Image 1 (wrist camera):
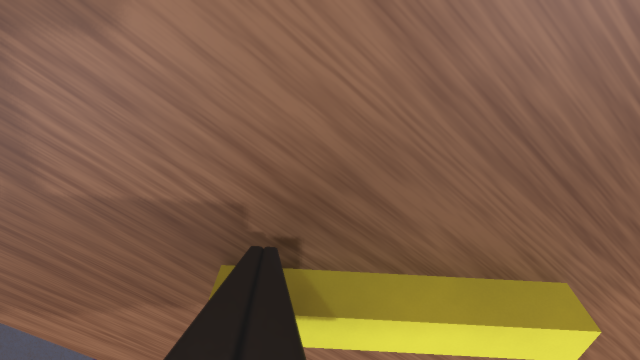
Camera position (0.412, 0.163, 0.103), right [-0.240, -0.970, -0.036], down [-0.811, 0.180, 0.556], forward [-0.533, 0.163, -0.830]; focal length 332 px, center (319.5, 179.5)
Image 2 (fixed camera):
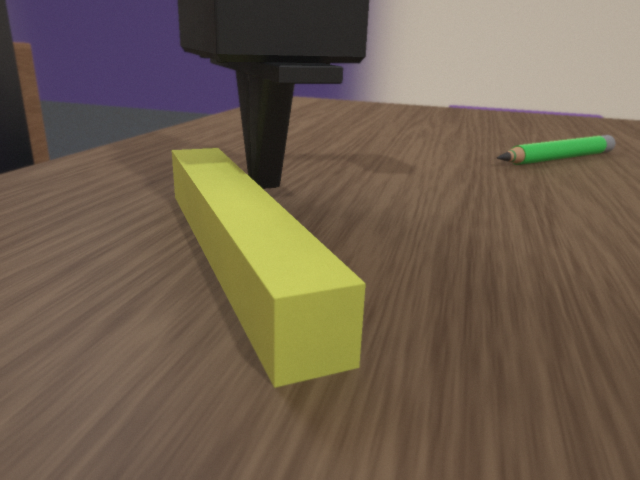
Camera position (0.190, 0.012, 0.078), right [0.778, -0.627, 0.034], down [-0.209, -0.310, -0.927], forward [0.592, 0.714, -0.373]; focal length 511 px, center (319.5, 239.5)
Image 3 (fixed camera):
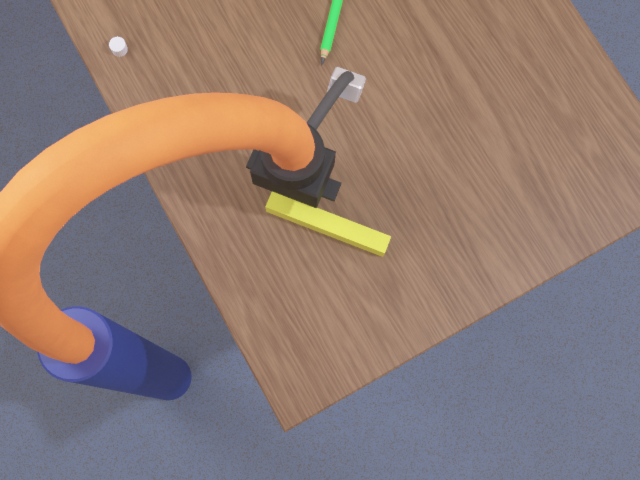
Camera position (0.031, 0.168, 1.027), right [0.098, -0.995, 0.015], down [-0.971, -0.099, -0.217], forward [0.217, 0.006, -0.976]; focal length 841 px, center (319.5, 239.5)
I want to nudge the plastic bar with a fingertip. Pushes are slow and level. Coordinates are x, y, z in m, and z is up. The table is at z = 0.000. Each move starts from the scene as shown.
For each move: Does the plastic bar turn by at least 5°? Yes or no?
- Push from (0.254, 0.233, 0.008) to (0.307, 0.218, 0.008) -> Yes
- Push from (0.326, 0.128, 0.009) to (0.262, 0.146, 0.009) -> Yes
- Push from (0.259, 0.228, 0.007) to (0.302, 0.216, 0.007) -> Yes
